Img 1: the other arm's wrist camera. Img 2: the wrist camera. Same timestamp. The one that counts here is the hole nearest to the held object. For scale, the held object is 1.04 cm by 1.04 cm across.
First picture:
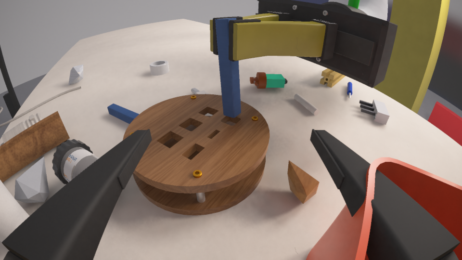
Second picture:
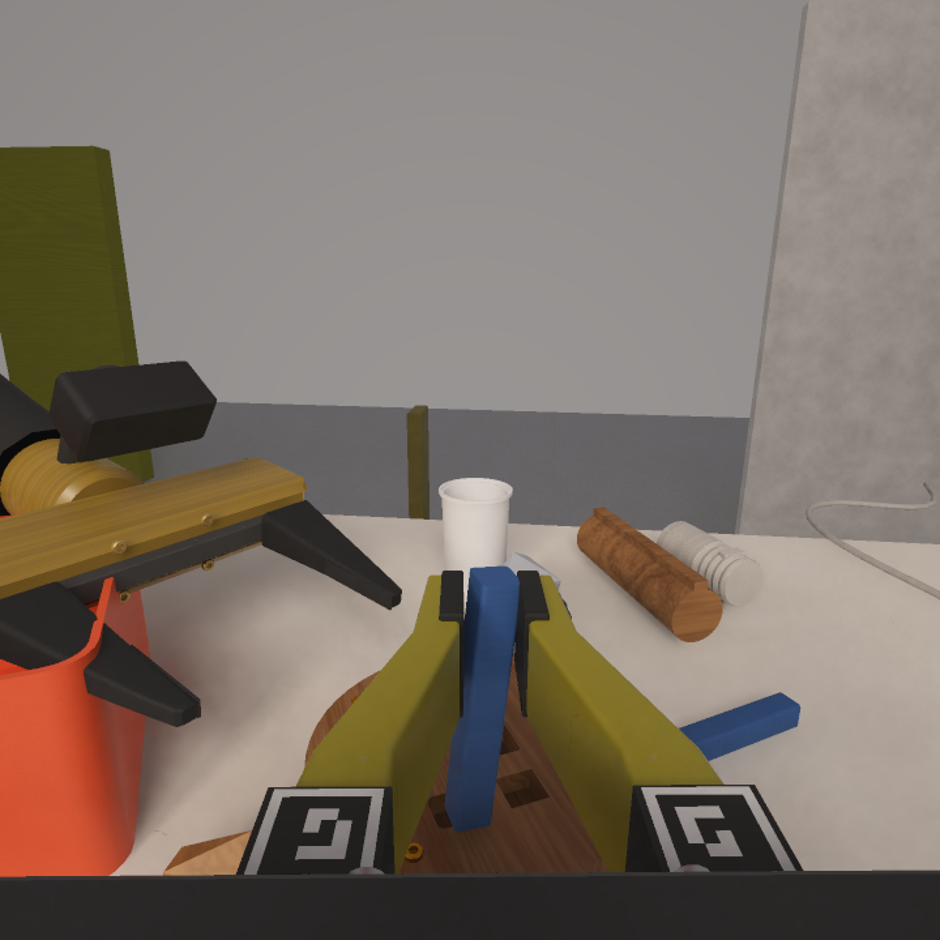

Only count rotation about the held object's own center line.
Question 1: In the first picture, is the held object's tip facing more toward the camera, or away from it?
Away

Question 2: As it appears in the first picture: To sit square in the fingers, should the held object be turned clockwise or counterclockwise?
Clockwise

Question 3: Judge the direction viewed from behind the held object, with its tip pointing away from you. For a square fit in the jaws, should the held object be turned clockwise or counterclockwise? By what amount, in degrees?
Clockwise, 19°

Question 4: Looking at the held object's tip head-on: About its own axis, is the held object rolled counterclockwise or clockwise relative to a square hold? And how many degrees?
Clockwise, 19°
